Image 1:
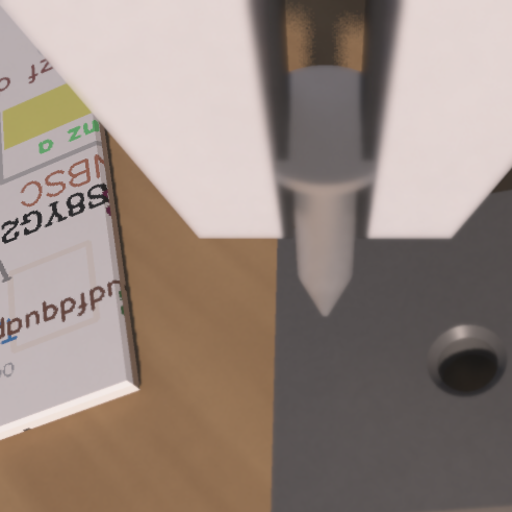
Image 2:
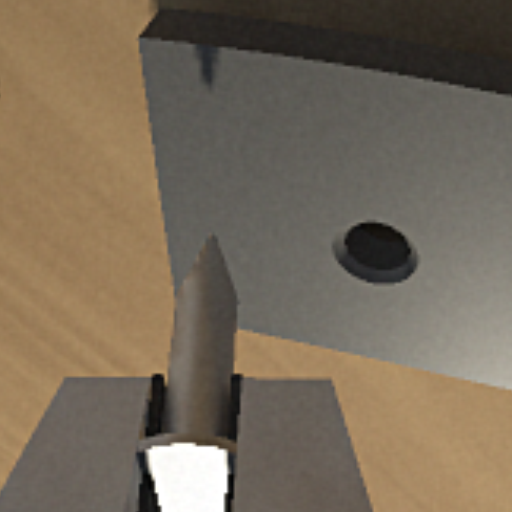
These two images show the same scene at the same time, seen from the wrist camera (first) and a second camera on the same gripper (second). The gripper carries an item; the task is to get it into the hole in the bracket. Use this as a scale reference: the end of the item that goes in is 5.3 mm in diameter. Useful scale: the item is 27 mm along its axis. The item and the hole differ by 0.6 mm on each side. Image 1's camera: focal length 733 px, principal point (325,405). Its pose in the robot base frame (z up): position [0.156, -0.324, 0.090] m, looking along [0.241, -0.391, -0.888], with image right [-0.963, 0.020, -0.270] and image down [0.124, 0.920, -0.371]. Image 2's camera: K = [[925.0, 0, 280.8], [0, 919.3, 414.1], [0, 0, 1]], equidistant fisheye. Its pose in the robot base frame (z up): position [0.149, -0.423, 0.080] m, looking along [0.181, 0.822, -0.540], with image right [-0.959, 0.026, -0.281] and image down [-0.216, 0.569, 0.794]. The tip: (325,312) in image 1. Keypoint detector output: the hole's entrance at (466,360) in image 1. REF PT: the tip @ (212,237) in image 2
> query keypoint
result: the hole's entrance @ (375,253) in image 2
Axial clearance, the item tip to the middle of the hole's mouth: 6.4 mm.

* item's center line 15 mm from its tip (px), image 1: (325,224)
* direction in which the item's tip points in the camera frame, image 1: [0.00, 0.41, 0.91]
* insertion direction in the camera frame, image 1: [0.27, 0.37, 0.89]
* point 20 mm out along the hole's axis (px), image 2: (322,416)
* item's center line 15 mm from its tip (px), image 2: (201,363)
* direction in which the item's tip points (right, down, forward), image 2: [0.01, -0.81, 0.58]
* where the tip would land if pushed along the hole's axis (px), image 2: (234,192)
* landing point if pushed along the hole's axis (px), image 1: (340,339)

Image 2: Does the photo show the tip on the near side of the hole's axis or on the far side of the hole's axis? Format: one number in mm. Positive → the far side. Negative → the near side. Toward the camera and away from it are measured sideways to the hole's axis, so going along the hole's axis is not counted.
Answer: -0.7

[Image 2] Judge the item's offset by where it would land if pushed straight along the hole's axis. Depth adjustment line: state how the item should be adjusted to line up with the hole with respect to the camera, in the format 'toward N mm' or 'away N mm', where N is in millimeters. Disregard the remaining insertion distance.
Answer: away 0.7 mm

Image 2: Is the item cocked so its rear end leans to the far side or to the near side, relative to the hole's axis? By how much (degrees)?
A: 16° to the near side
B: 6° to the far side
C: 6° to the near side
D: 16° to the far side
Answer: C

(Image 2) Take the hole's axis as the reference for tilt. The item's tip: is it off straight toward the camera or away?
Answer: Away, by 6°.

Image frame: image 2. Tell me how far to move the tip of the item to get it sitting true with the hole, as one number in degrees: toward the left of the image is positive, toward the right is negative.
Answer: -15°

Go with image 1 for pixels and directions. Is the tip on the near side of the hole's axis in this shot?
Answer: no

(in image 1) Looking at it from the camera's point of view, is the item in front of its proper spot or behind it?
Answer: behind
